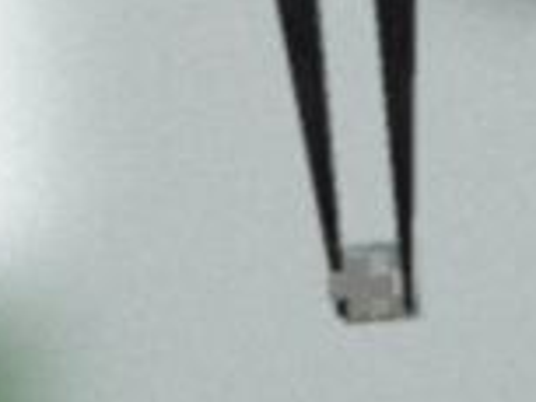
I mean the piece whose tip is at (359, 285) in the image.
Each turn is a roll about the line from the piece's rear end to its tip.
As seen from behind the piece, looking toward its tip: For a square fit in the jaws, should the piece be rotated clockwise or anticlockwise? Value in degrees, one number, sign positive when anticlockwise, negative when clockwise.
0
